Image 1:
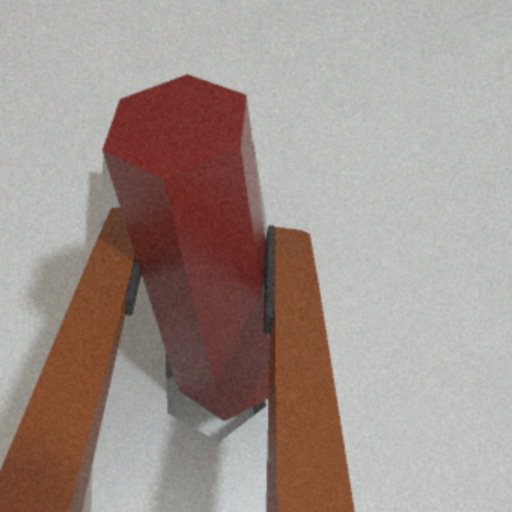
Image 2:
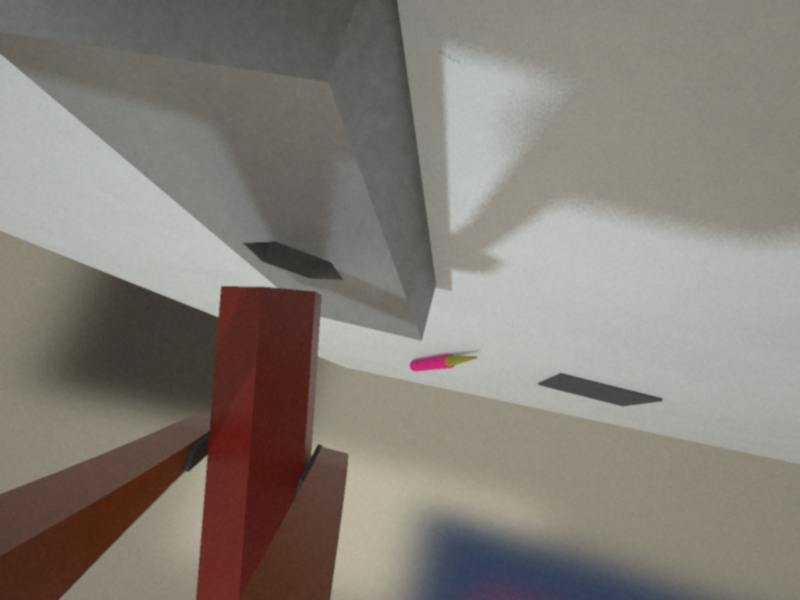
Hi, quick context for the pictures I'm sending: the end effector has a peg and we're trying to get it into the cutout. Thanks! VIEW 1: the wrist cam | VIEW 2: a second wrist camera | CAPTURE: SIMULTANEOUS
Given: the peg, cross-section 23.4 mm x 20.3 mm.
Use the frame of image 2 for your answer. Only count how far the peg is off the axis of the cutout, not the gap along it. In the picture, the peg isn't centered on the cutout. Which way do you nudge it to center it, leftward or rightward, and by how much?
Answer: Rightward, 2 mm
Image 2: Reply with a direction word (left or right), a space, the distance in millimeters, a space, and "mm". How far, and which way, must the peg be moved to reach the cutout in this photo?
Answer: right 2 mm
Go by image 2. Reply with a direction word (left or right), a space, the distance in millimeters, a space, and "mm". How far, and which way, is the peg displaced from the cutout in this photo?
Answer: left 2 mm
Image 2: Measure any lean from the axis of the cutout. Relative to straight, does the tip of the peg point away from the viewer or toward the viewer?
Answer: toward
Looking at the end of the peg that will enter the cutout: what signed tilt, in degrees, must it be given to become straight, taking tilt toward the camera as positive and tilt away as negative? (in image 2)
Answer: -7°
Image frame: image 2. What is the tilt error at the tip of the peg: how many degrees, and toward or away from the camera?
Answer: 7° toward the camera
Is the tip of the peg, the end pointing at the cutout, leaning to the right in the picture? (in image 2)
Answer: No
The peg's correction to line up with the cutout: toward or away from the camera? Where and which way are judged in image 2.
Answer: Toward
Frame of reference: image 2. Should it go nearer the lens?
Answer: Yes
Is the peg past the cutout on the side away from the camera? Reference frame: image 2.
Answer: Yes
